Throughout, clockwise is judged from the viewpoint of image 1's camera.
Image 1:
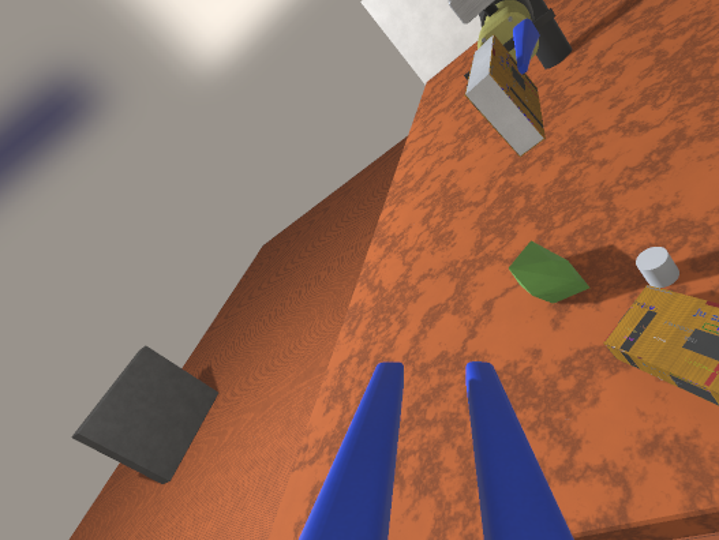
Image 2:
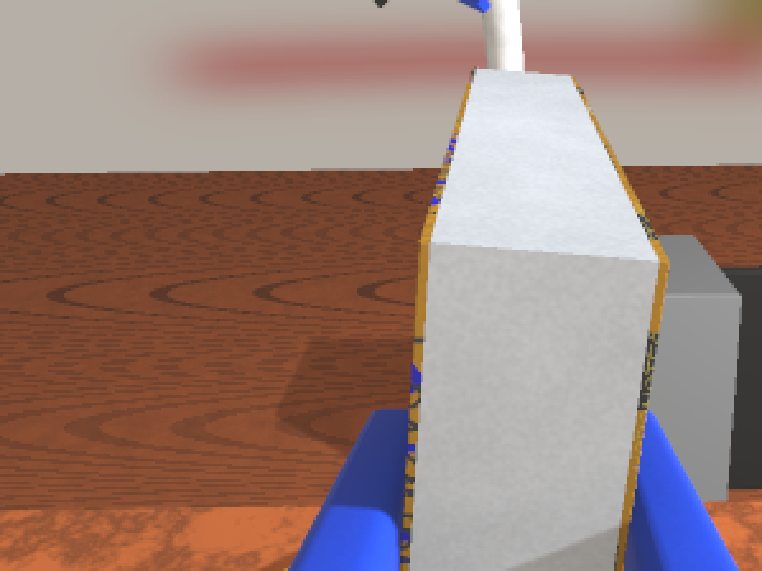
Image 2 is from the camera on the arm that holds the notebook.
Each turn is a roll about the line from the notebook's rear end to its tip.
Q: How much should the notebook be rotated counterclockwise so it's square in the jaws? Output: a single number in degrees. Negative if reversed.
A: -5
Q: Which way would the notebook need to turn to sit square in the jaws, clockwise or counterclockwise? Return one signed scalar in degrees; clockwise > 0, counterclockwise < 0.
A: 5
